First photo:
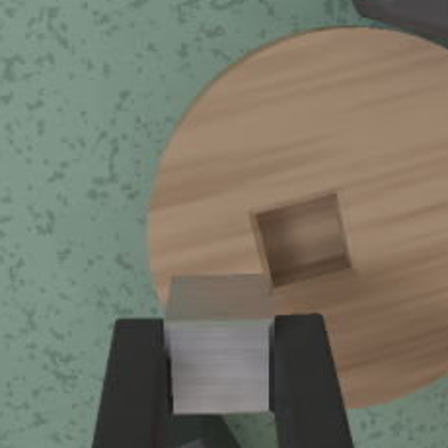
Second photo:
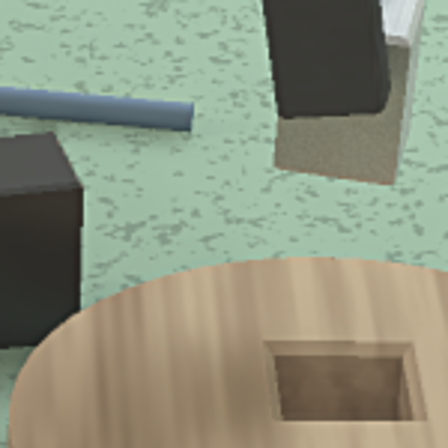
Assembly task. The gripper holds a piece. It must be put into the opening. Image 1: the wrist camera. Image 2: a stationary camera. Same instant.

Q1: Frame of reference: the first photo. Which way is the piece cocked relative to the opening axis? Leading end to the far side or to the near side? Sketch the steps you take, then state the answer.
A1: If it were straight, the piece would be seen about 26° from end-on
It's seen about 23° from end-on
Its rear end leans 26 - 23 = 3° to the near side, so its leading end points to the far side
So: Far side
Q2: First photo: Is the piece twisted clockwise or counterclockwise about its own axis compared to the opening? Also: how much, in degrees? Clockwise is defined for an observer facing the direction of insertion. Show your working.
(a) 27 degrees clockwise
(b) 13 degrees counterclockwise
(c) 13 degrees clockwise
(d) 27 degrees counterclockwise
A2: Across its leading end, its midline runs from (178, 316) to (260, 314)
Matched to the opening, that would run from (179, 324) to (259, 306)
So it's rolled about 13° clockwise
So: c
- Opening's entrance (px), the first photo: (305, 244)
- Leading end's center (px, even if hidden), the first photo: (219, 315)
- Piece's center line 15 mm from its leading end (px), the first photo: (219, 354)
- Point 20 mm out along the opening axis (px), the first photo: (322, 282)
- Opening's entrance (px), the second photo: (344, 380)
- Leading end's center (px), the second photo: (341, 153)
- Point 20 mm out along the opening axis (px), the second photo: (353, 241)
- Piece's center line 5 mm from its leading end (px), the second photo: (345, 118)
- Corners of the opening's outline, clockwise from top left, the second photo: (274, 346), (403, 347), (415, 415), (283, 414)
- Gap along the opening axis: 22.4 mm
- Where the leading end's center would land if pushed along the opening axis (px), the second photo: (331, 306)
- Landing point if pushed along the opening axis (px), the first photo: (216, 267)
